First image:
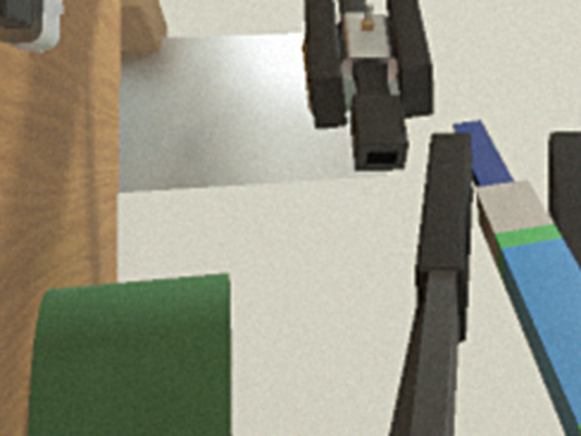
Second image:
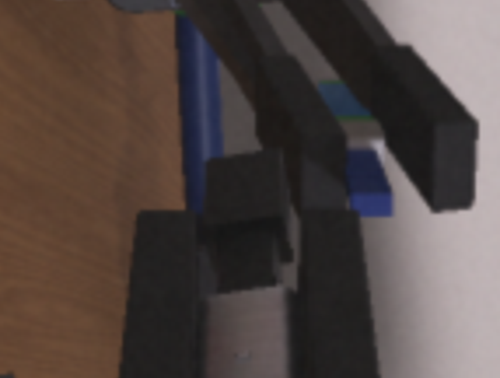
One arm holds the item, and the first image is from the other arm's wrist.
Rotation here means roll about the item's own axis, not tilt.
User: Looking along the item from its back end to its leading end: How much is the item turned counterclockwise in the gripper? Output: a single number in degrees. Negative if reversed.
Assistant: 10

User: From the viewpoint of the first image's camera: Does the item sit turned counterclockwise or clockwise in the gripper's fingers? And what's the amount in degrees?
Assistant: 10° clockwise

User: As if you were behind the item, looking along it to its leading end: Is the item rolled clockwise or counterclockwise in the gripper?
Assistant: Counterclockwise
